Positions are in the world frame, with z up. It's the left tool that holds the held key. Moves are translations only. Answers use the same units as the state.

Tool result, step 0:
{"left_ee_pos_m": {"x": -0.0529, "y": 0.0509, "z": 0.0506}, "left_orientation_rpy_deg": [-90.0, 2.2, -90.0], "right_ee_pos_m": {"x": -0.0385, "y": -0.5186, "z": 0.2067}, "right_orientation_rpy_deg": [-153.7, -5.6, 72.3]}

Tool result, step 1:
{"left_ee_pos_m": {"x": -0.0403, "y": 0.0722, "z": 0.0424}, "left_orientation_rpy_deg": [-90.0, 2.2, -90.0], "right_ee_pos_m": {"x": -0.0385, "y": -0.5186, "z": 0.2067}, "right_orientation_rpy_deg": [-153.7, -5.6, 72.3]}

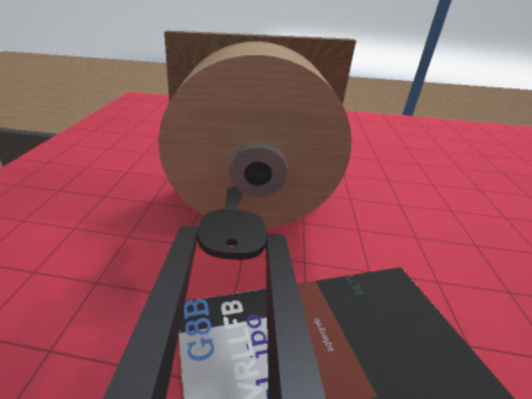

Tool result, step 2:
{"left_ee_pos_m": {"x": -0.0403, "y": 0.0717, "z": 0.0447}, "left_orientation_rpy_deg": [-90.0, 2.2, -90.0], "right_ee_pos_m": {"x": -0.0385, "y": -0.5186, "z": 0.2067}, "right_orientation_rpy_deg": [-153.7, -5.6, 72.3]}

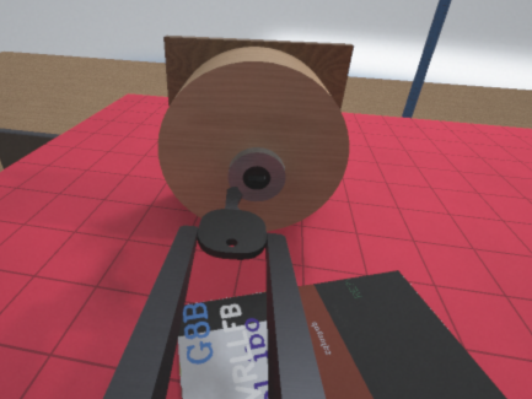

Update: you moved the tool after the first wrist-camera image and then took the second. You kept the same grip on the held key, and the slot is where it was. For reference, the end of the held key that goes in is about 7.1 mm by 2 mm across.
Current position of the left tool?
{"x": -0.0403, "y": 0.0717, "z": 0.0447}
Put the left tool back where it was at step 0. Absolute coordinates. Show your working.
Now at {"x": -0.0403, "y": 0.0717, "z": 0.0447}
Move by {"x": -0.0126, "y": -0.0208, "z": 0.0059}
x: -0.0403 - 0.0126 = -0.0529
y: 0.0717 - 0.0208 = 0.0509
z: 0.0447 + 0.0059 = 0.0506
So: {"x": -0.0529, "y": 0.0509, "z": 0.0506}
